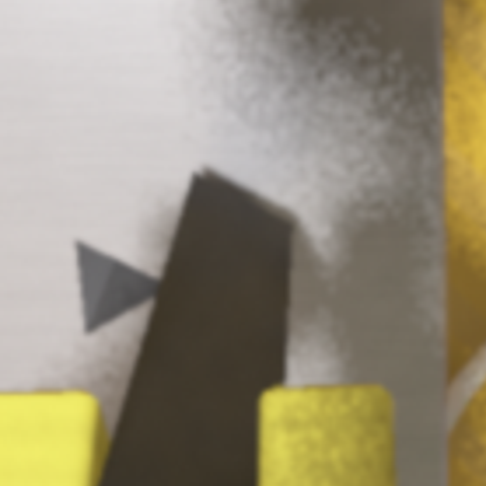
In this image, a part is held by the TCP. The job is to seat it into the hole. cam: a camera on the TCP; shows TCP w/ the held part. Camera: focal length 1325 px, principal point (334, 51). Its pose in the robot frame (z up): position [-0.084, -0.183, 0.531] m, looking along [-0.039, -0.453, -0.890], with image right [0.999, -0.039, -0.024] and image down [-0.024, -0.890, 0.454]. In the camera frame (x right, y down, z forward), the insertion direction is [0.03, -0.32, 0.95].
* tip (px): (227, 224)
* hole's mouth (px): (111, 287)
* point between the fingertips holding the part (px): (192, 452)
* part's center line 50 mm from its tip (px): (179, 478)
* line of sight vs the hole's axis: 31°
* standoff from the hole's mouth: 6.0 mm
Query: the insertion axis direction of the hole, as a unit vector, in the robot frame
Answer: [0.00, -0.15, -0.99]
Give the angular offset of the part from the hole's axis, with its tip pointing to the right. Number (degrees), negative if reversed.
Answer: 0
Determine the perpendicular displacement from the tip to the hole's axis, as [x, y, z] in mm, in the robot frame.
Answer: [-14.1, -10.1, 1.5]
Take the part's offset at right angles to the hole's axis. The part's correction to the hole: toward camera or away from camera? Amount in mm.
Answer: Away from camera, 14.4 mm.
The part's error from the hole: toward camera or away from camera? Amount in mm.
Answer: Toward camera, 14.4 mm.
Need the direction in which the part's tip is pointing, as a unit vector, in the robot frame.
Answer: [-0.05, -0.26, -0.96]
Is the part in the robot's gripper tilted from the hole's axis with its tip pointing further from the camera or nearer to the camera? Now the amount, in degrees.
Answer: further, 7°
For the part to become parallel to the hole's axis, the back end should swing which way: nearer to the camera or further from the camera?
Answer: further
